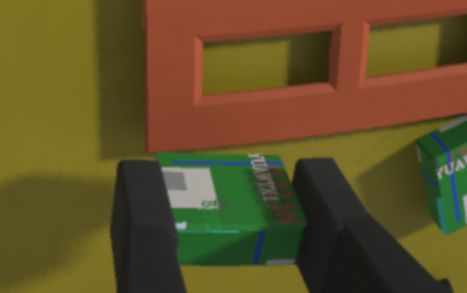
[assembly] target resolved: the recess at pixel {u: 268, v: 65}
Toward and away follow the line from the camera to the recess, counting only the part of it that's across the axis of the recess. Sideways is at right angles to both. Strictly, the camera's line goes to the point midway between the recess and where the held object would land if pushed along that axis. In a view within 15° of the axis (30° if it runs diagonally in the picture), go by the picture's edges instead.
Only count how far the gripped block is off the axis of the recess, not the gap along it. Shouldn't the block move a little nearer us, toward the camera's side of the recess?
Yes
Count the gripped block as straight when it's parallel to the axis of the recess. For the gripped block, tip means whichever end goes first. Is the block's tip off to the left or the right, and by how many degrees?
The right, 3°
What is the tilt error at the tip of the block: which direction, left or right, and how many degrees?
Right, 3°
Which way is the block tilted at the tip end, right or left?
Right
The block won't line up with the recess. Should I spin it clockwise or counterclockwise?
Spin it 6° counterclockwise.
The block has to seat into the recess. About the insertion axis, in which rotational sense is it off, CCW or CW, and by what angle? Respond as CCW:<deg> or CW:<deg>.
CW:6
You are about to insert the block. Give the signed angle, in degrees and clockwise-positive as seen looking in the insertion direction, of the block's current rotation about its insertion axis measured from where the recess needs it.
+6°
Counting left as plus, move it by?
-17 mm
